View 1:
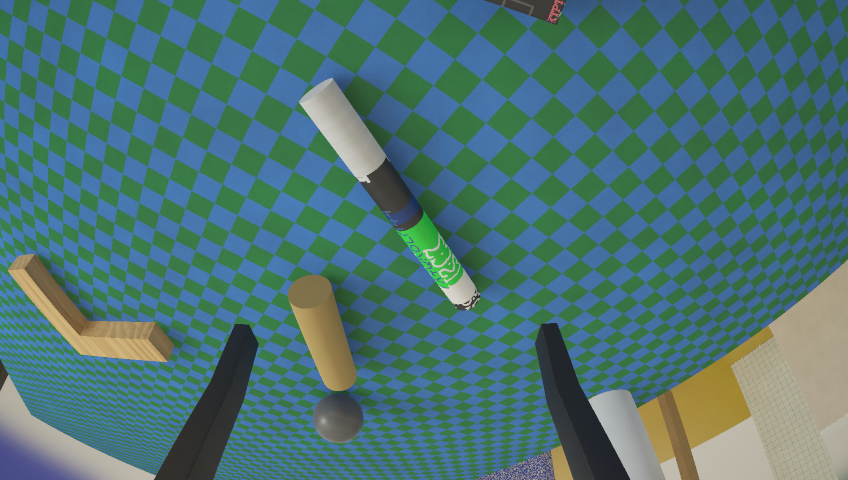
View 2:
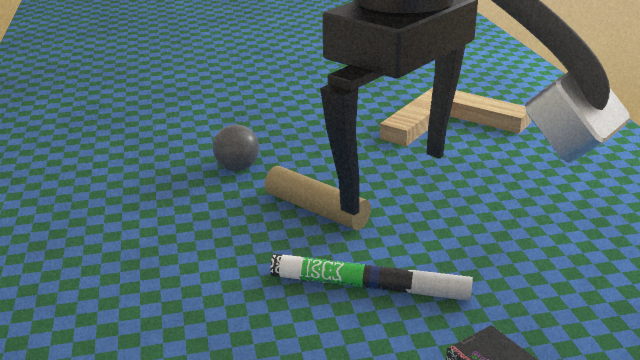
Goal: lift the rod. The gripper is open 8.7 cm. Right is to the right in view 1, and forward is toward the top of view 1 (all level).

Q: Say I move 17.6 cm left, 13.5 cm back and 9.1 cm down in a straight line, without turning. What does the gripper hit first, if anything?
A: The L-shaped block
